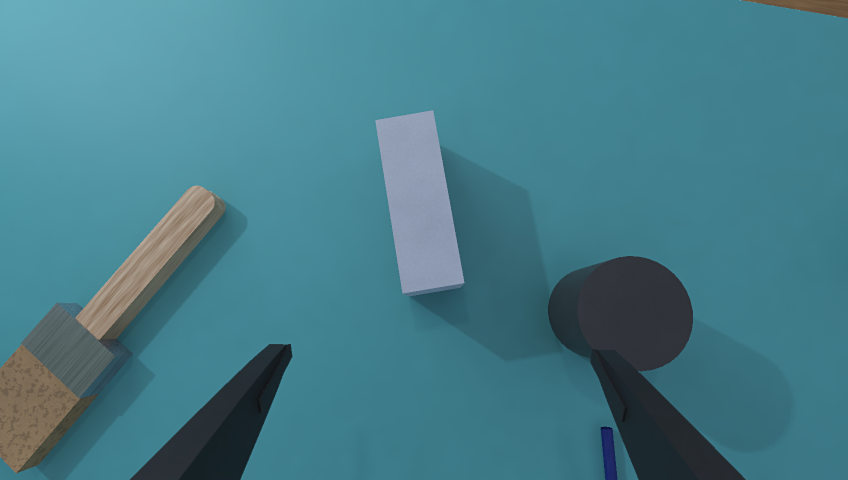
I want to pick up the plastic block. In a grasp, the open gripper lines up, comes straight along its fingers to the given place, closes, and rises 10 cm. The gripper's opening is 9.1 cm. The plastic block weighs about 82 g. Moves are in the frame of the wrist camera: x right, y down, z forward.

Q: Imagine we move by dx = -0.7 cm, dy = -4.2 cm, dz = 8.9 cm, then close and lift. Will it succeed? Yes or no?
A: Yes

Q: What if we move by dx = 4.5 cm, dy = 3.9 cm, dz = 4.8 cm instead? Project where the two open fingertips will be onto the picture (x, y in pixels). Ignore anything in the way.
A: (433, 414) and (654, 419)

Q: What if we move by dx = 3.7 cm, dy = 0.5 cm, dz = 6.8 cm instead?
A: (416, 323) and (614, 326)

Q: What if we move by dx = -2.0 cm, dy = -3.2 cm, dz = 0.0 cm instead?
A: (226, 247) and (524, 250)

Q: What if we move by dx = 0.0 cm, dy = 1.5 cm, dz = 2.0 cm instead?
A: (308, 379) and (569, 385)

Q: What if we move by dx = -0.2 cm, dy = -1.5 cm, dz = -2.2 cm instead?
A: (258, 313) and (617, 318)

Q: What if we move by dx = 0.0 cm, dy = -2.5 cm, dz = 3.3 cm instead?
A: (317, 264) and (557, 267)

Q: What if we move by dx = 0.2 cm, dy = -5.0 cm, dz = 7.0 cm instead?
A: (341, 205) and (537, 206)
